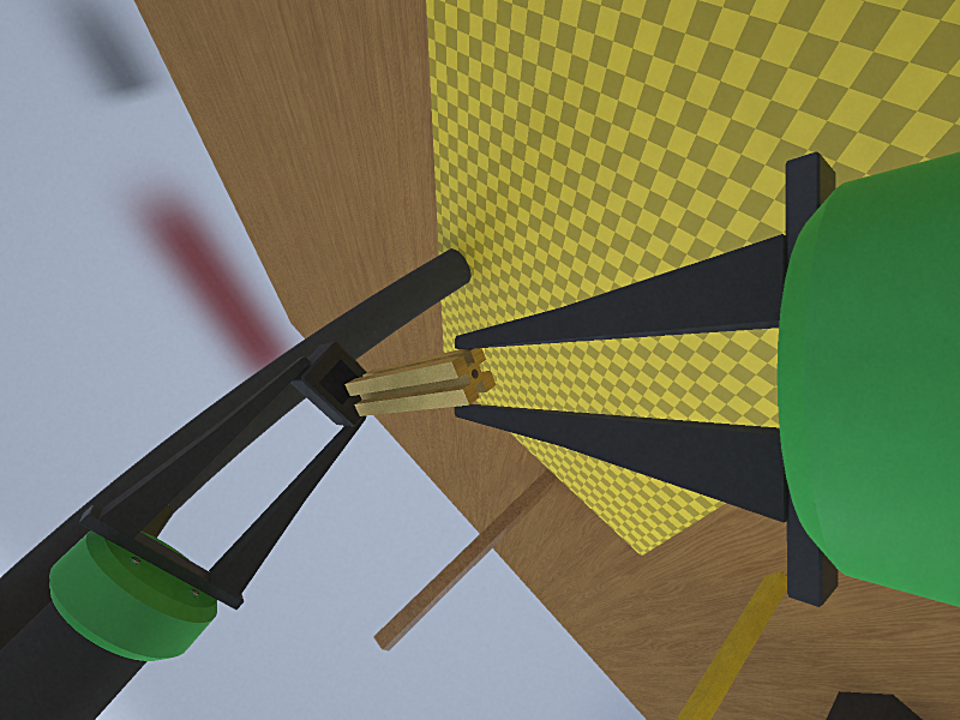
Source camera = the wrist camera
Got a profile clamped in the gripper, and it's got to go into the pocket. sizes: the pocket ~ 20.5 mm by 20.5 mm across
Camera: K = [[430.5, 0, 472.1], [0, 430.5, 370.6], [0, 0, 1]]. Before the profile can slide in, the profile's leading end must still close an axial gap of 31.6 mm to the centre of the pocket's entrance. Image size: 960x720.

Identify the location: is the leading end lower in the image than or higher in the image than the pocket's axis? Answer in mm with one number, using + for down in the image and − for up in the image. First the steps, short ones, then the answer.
Leading end at (366, 392), pocket at (341, 382)
Gap along the axis ≈ 31.6 mm
Pushed straight in, it lands at (342, 392)
Its miss has a component of 10.5 px down in the image
Scale that way ≈ 1.59 px/mm
Offset = 10.5 / 1.59 = 6.6 mm
So: 6.6
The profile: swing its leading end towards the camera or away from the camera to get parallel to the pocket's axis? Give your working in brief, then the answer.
Leading end at (366, 392)
50 mm back along its center line: (421, 383)
If it were straight, that would be at (414, 392)
The difference has a component of 7.4 px away from the camera
At about 1.72 px/mm, that's 7.4 / 1.72 = 4.3 mm
Its rear end leans asin(4.3 / 50) = 5° that way, so its leading end points towards the camera
So: away
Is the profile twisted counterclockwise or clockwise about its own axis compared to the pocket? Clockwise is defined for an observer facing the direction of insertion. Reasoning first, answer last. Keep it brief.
Across its leading end, its midline runs from (358, 376) to (373, 408)
Matched to the pocket, that would run from (354, 380) to (377, 404)
So it's rolled about 22° clockwise
So: clockwise
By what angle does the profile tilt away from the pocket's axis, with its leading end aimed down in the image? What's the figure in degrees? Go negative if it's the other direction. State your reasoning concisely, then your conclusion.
Leading end at (366, 392)
50 mm back along its center line: (421, 383)
If it were straight, that would be at (414, 392)
The difference has a component of 9.2 px up in the image
At about 2.05 px/mm, that's 9.2 / 2.05 = 4.5 mm
Its rear end leans asin(4.5 / 50) = 5° that way, so its leading end points down in the image
So: 5
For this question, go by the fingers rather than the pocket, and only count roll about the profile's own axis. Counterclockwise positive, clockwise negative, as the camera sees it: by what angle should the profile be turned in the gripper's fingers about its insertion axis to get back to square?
-24°
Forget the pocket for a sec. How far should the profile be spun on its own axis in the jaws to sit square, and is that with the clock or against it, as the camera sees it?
24 degrees with the clock
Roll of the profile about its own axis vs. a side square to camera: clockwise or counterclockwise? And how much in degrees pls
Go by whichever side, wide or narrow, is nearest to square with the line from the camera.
17° counterclockwise
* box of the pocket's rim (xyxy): [318, 359, 362, 405]
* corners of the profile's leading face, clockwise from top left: (344, 384), (372, 369), (386, 400), (359, 416)
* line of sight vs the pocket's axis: 24°
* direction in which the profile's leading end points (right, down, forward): [-0.71, 0.13, 0.69]
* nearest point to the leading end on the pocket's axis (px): (364, 381)
